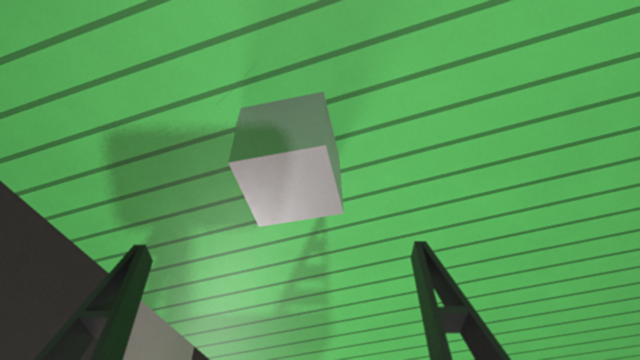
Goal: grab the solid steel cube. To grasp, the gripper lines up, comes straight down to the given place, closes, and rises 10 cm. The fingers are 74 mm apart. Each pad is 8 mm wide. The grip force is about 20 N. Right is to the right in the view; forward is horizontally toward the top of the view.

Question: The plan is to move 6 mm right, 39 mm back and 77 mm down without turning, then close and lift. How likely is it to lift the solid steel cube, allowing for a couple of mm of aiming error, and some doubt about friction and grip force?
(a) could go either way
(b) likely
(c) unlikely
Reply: a

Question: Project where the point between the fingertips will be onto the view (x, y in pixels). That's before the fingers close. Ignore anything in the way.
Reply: [307, 173]
